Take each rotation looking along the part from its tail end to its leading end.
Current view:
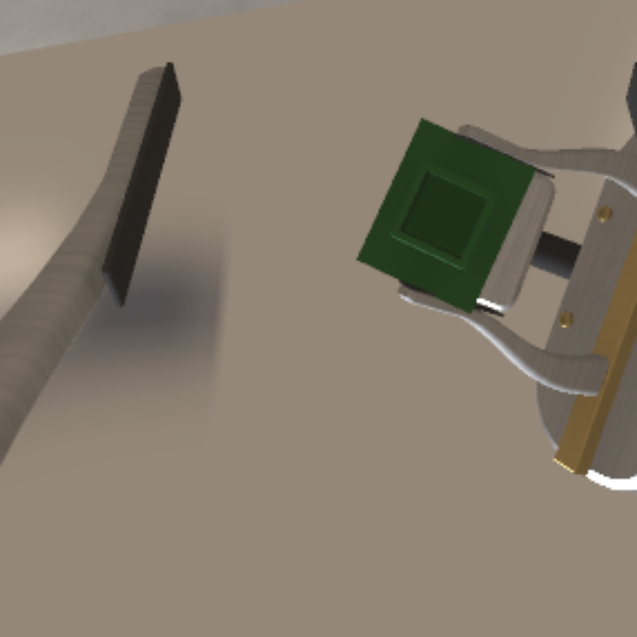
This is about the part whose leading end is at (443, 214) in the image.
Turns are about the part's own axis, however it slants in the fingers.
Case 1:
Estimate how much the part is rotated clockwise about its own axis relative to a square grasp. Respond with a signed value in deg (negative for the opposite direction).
-4
